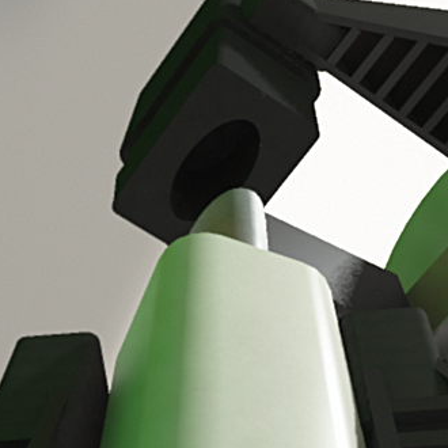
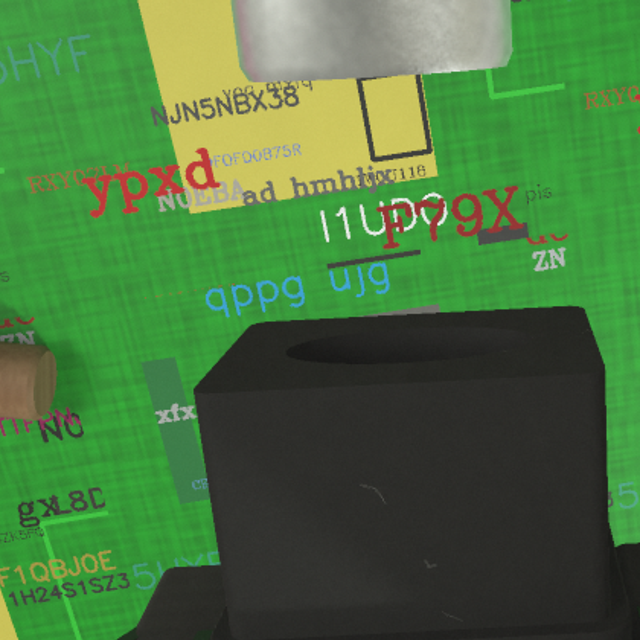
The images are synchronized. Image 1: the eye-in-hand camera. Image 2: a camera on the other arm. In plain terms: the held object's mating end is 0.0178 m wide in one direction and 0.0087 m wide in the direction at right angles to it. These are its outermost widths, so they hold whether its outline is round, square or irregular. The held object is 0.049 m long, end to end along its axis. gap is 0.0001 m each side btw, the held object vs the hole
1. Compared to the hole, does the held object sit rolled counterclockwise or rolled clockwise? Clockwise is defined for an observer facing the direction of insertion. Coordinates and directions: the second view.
counterclockwise

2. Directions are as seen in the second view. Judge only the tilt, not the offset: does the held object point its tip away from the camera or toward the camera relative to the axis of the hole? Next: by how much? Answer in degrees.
away, 2.4 deg

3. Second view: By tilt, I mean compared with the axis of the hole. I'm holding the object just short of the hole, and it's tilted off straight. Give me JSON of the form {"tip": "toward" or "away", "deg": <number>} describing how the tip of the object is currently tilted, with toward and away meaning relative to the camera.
{"tip": "away", "deg": 2.4}

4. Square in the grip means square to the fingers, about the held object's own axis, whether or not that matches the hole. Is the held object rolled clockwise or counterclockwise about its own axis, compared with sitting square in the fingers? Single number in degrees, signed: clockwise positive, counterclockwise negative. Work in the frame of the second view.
+27.3

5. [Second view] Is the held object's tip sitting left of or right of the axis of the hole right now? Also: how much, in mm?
left, 0.4 mm

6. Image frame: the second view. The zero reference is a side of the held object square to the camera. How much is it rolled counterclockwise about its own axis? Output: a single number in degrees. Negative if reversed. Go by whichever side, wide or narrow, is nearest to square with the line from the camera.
+6.7

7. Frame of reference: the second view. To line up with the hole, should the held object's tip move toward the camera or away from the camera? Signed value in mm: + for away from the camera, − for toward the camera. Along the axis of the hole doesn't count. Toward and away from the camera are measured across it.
+1.9

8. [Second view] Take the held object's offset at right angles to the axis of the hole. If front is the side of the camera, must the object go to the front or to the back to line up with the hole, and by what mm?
To the back, 1.9 mm.
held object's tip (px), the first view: [220, 247]
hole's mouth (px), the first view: [214, 171]
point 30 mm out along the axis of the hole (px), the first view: [203, 288]
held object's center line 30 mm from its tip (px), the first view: [221, 423]
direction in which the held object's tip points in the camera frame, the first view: [-0.05, -0.40, 0.91]
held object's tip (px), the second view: [380, 73]
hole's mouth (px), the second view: [409, 344]
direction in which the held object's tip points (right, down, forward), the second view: [0.05, 0.94, 0.34]
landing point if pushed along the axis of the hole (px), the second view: [404, 352]
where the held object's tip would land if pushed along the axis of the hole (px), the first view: [225, 179]
